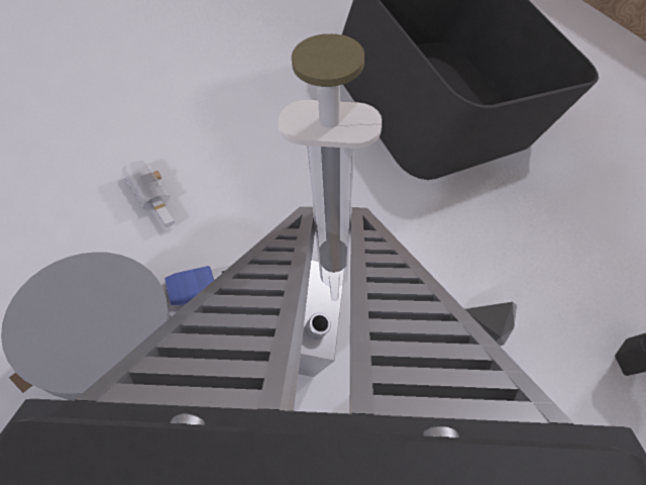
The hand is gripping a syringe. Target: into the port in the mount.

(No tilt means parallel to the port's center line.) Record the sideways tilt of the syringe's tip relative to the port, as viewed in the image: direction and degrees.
Right, 17°

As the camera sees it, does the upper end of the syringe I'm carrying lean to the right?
No

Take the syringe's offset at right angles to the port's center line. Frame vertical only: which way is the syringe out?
Toward the top

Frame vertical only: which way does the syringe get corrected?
Toward the bottom

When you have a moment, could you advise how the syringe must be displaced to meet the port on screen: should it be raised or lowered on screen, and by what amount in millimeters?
Lowered, 3.8 mm
